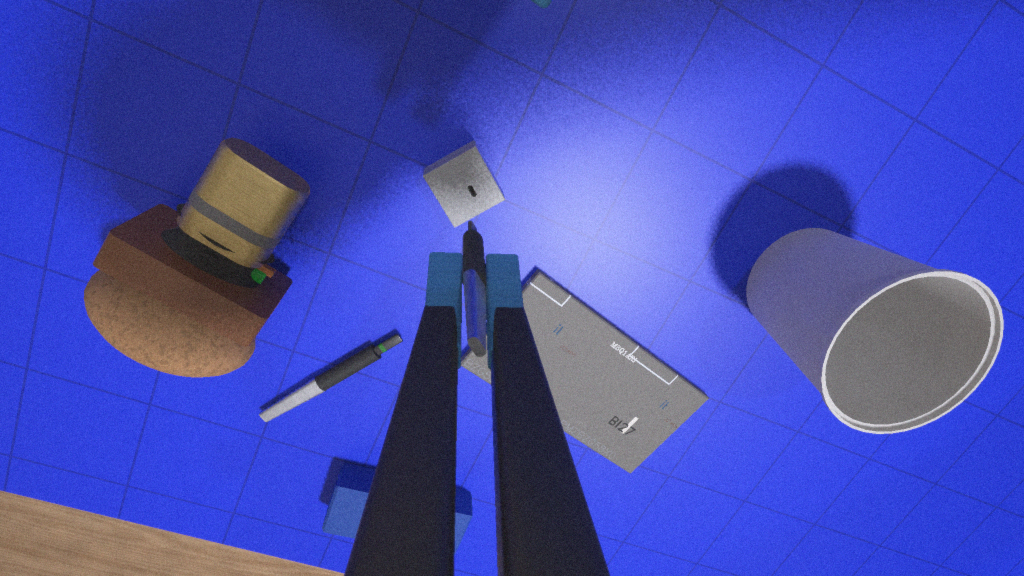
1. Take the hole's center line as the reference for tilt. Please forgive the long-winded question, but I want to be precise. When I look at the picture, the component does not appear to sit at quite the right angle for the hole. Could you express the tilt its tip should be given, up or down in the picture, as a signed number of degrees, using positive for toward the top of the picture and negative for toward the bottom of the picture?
-4°
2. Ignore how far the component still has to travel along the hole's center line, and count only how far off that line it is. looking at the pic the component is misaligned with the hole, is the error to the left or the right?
to the left
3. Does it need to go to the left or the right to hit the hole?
right
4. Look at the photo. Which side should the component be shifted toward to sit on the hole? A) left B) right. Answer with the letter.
B
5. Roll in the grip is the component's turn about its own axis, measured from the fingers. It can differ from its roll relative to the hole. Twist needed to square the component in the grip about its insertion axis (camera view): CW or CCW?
CW
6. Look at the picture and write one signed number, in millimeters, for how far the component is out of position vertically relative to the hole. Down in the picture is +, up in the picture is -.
+6 mm
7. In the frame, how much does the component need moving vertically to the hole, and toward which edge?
6 mm, toward the top edge
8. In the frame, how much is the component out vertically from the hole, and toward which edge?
6 mm, toward the bottom edge
